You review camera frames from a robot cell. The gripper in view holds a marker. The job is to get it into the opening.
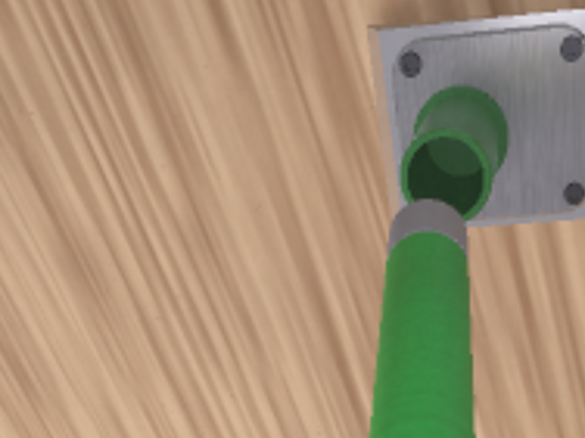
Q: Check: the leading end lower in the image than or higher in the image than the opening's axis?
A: lower

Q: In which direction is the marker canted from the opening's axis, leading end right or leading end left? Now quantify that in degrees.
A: 6° left

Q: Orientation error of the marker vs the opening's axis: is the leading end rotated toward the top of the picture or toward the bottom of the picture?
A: up

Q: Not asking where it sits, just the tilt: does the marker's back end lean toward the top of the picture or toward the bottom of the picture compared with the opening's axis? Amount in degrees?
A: 8° down

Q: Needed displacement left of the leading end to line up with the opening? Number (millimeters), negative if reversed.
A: 0

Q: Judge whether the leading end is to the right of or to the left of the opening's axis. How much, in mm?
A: 0 mm
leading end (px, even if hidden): (428, 235)
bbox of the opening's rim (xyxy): [406, 137, 484, 219]
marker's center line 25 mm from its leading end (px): (426, 299)
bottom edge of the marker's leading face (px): (428, 267)
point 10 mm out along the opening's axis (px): (441, 190)

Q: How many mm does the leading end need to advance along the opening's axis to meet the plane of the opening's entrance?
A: Unclear when looking along the axis: about 24 to 47 mm. A side view would settle it.
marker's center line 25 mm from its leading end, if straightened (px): (411, 279)
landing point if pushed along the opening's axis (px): (446, 186)
